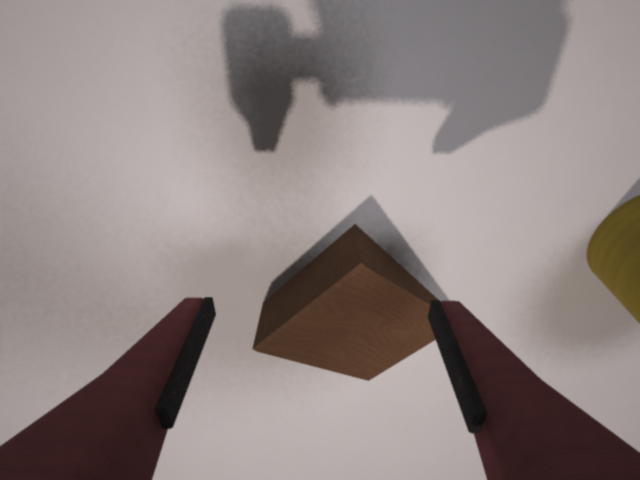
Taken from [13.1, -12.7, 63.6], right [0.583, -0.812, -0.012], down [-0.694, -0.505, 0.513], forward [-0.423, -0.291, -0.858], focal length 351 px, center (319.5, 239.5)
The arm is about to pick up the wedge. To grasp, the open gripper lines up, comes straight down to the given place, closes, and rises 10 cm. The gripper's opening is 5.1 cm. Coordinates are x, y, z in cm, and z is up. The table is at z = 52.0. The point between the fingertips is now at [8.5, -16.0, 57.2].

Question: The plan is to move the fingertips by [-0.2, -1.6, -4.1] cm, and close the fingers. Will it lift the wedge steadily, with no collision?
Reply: No
